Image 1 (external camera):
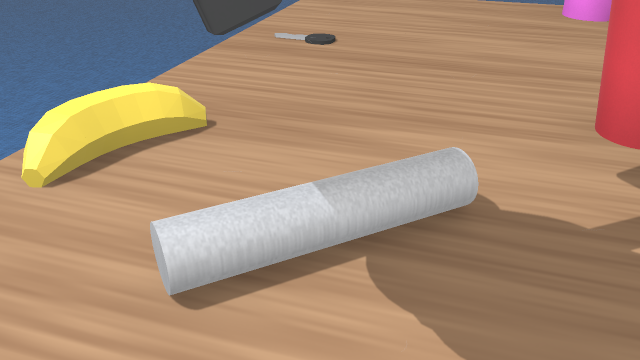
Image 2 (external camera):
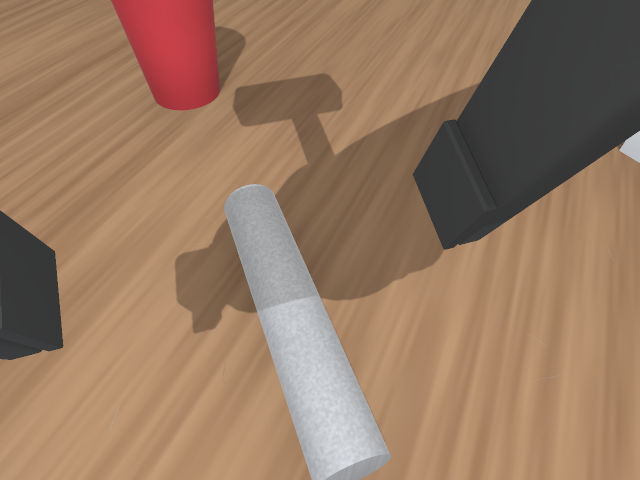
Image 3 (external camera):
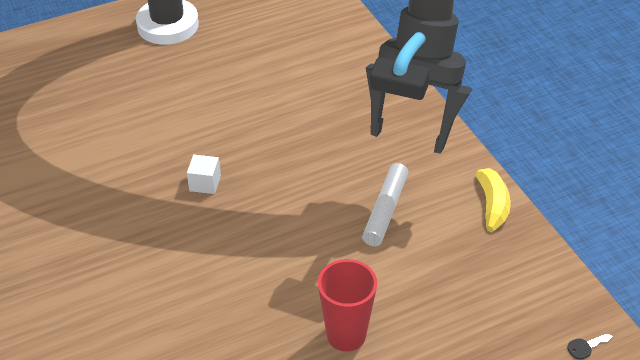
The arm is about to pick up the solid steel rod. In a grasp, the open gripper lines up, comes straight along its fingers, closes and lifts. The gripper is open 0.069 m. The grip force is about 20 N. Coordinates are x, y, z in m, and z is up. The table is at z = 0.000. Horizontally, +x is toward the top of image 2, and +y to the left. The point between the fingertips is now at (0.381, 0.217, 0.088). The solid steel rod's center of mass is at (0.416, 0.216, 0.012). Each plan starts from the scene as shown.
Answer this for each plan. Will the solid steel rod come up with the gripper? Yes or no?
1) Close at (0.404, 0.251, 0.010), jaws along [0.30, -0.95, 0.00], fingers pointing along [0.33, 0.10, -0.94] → No
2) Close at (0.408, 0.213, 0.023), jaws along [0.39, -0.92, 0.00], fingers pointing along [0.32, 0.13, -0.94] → No
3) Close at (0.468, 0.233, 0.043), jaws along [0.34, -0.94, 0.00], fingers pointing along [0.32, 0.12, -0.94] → No
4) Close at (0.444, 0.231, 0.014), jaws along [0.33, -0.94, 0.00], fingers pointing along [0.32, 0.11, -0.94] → Yes
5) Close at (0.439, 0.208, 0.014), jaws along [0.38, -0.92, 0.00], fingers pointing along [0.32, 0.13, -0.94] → Yes
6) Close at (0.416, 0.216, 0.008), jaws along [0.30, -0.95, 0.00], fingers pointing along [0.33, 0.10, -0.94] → Yes
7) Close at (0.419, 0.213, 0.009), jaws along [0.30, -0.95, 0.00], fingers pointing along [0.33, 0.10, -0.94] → Yes
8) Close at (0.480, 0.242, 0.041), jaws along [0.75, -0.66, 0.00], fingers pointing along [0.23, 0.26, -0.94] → No
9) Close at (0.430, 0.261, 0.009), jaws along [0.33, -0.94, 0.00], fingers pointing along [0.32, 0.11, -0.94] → No
